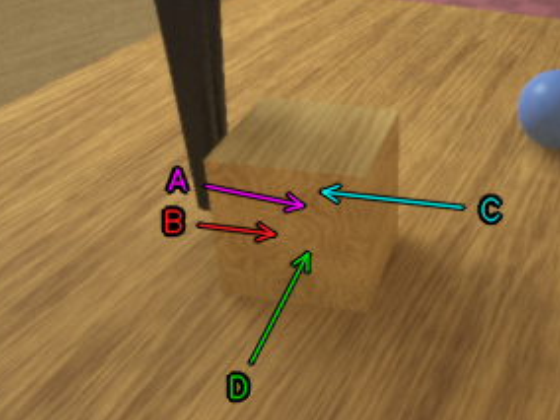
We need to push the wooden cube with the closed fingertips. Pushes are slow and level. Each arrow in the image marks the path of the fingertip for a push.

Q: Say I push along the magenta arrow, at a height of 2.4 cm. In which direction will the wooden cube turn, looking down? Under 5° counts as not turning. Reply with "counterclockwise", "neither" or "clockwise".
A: neither
